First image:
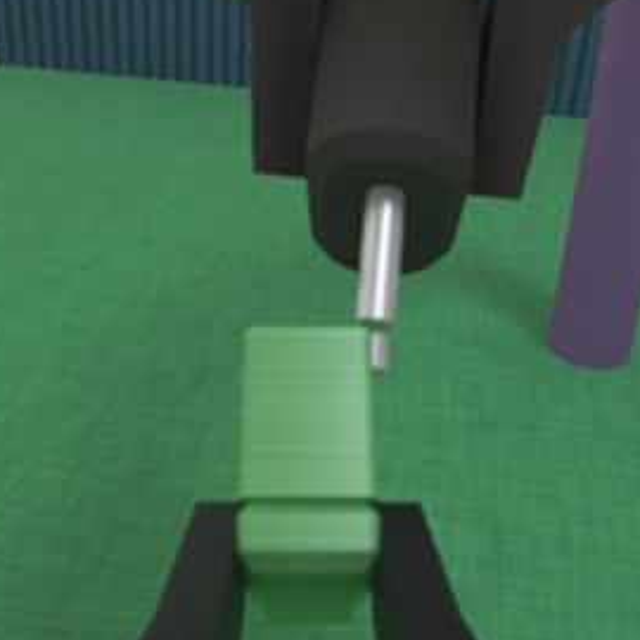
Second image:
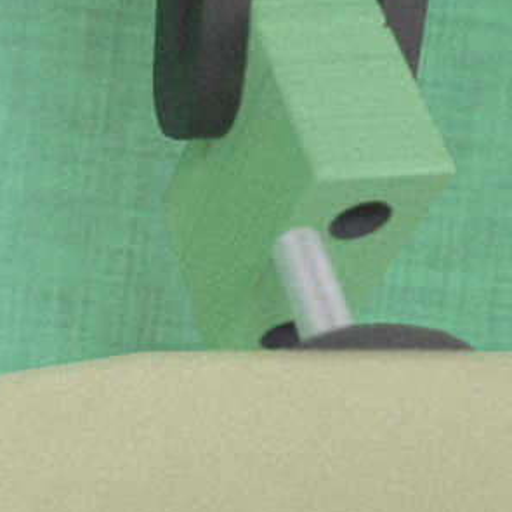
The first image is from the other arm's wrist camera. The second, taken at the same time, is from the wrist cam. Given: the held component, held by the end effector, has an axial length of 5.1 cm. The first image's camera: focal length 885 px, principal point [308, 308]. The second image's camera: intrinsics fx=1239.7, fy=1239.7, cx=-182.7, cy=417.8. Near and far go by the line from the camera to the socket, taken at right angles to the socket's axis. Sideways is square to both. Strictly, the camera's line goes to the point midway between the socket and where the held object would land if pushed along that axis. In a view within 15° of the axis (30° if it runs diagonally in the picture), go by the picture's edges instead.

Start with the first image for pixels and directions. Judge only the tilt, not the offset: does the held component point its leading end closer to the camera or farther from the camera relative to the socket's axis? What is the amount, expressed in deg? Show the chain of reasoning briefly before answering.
Leading end at [372, 353]
50 mm back along its center line: [401, 11]
If it were straight, that would be at [360, 47]
The difference has a component of 38.7 px closer to the camera
At about 5.25 px/mm, that's 38.7 / 5.25 = 7.4 mm
Its tail end leans asin(7.4 / 50) = 9° that way, so its leading end points farther from the camera
Final answer: farther, 9°
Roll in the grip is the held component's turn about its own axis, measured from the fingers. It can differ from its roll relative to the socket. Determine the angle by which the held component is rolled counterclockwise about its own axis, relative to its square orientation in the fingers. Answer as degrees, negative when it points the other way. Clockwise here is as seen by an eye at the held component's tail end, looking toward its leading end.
-3
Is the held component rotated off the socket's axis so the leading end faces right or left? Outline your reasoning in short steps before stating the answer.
Leading end at [372, 353]
50 mm back along its center line: [401, 11]
If it were straight, that would be at [360, 47]
The difference has a component of 38.4 px right
At about 6.98 px/mm, that's 38.4 / 6.98 = 5.5 mm
Its tail end leans asin(5.5 / 50) = 6° that way, so its leading end points left
Final answer: left
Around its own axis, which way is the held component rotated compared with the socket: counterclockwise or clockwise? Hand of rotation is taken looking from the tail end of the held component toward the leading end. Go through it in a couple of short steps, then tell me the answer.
Across its leading end, its midline runs from [355, 351] to [389, 354]
Matched to the socket, that would run from [355, 351] to [389, 355]
So it's rolled about 2° clockwise
Final answer: clockwise
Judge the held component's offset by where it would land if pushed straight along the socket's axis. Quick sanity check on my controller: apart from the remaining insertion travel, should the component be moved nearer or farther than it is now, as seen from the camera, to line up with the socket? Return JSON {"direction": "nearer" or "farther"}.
{"direction": "farther"}
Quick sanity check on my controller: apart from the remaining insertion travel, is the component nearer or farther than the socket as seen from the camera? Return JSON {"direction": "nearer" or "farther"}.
{"direction": "nearer"}
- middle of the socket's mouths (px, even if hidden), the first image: [308, 387]
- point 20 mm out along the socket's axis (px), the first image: [308, 245]
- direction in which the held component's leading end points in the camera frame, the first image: [-0.10, 0.94, -0.34]
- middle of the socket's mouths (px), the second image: [321, 282]
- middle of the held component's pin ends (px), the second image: [260, 314]
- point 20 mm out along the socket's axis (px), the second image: [387, 457]
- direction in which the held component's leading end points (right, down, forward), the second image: [0.00, -0.78, 0.63]
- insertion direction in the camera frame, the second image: [-0.10, -0.86, 0.50]
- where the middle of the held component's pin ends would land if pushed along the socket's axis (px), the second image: [249, 281]
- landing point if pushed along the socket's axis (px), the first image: [373, 384]
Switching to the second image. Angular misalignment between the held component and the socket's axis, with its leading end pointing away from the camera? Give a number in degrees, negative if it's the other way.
11
